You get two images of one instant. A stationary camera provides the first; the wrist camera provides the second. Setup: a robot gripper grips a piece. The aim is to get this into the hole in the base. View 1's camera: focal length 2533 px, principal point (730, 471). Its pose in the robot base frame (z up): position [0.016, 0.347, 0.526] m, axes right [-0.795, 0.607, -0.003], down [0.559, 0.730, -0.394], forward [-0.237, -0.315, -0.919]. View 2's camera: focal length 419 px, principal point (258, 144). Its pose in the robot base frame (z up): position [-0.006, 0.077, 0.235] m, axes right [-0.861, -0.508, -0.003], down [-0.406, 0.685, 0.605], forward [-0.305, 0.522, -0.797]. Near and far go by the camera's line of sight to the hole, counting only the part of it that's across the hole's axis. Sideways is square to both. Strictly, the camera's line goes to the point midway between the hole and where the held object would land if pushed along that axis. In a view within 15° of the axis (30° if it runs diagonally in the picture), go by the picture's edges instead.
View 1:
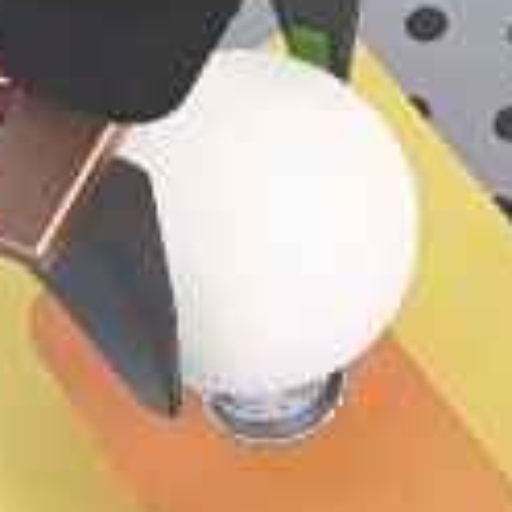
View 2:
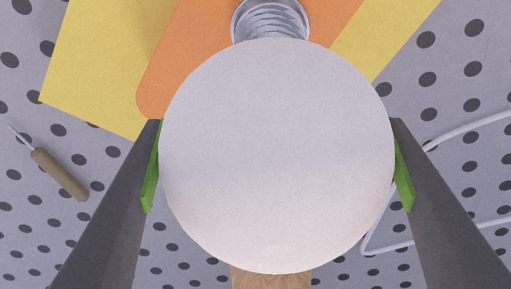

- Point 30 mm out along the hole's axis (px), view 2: (271, 70)

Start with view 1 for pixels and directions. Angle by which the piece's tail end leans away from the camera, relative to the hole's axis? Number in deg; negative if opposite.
-5

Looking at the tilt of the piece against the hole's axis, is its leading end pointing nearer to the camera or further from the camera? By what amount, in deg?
5 degrees further
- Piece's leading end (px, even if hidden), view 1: (263, 361)
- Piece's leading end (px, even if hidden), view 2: (270, 34)
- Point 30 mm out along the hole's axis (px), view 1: (245, 301)
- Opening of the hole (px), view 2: (270, 32)
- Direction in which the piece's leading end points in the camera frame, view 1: [-0.12, 0.35, 0.93]
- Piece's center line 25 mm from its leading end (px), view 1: (256, 307)
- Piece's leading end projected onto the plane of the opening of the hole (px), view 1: (267, 370)
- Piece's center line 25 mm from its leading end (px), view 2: (271, 75)

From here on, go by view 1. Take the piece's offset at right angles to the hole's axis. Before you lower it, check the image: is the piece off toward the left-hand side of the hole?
Yes

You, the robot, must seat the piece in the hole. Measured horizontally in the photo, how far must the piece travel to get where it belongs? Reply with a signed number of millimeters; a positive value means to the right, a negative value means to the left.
+0.8 mm

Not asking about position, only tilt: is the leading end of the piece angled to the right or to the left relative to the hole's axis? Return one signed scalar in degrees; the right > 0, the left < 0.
-5
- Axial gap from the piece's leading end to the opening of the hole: 4.2 mm
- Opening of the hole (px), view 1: (273, 372)
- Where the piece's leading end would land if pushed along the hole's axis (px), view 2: (270, 29)
